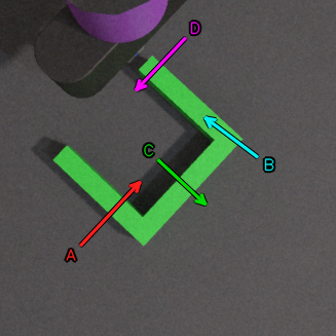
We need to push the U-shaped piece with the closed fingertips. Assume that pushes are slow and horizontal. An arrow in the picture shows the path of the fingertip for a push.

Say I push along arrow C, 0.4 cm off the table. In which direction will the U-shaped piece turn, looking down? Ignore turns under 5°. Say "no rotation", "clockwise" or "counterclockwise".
no rotation
